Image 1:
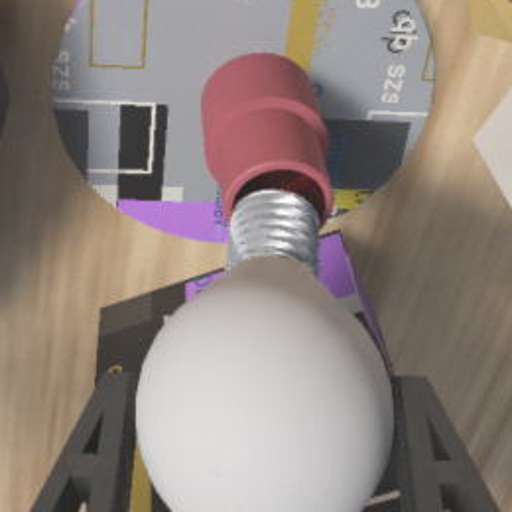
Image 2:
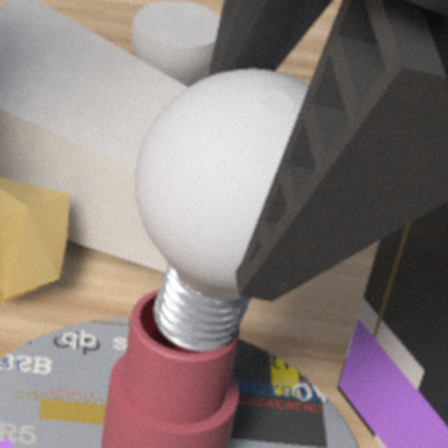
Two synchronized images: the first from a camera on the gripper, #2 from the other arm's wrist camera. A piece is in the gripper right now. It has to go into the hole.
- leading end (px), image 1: [274, 219]
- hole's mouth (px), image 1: [278, 207]
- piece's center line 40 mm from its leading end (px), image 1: [260, 466]
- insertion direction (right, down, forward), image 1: [-0.07, -0.49, 0.87]
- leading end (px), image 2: [195, 318]
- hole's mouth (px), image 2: [185, 321]
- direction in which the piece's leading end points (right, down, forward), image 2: [-0.09, 0.64, 0.77]
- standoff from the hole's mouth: 1 mm
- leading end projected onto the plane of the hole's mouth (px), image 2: [194, 324]
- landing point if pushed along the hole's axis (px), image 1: [273, 214]
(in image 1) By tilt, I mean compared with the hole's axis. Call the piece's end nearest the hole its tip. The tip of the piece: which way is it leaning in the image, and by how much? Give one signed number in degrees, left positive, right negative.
-10°
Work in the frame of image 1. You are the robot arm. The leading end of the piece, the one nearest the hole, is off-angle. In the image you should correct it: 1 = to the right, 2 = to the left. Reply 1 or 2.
2
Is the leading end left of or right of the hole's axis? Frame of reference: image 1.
left
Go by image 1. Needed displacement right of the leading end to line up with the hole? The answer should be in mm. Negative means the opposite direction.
+1
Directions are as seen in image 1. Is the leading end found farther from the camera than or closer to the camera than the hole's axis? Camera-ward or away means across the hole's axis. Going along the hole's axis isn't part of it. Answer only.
farther
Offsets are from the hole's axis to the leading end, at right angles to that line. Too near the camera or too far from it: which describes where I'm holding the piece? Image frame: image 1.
Too far from it.
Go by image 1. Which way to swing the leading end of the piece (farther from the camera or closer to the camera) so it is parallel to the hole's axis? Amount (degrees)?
farther, 3 deg
